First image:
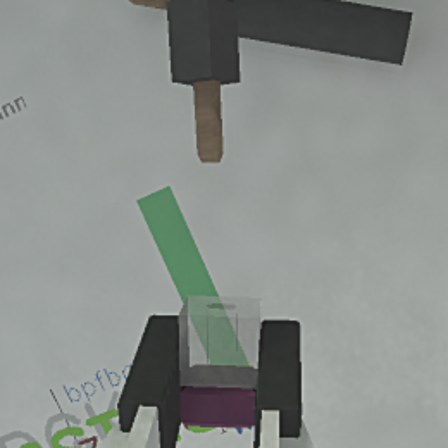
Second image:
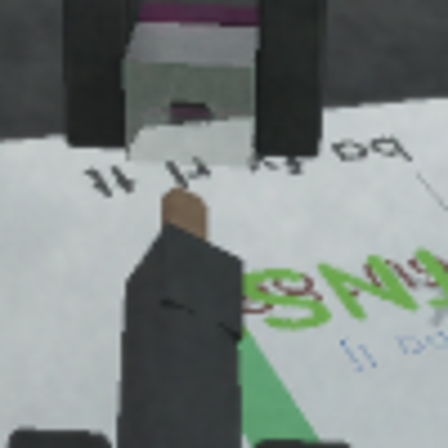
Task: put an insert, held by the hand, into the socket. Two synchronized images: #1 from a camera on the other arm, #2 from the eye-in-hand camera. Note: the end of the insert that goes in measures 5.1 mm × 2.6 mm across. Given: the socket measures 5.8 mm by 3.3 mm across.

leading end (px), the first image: (210, 162)
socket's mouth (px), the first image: (222, 306)
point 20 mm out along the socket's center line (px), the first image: (222, 201)
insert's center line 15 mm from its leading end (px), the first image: (205, 72)
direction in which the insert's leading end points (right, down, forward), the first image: [0.03, 0.97, 0.22]
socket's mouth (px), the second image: (188, 115)
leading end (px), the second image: (185, 197)
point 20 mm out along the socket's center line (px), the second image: (172, 181)
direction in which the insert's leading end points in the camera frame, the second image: [-0.06, -0.66, 0.75]
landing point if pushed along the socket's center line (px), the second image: (205, 105)
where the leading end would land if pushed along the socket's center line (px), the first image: (210, 308)
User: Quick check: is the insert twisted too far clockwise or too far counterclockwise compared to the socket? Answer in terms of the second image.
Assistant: clockwise
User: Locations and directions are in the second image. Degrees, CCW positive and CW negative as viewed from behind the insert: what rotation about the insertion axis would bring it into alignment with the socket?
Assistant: 31°
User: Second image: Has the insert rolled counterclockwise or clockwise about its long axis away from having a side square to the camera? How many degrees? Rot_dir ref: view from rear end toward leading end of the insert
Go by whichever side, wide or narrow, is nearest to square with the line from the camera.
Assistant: clockwise, 29°
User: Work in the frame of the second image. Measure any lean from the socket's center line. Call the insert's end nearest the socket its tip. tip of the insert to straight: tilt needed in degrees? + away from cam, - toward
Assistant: +8°
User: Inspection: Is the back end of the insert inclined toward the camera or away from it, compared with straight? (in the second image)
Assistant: The back end is inclined 8° away from the camera.
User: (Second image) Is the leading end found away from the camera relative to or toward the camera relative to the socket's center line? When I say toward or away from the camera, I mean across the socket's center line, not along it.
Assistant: toward
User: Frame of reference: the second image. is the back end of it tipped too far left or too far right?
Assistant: right
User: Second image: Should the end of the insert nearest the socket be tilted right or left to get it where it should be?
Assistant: right
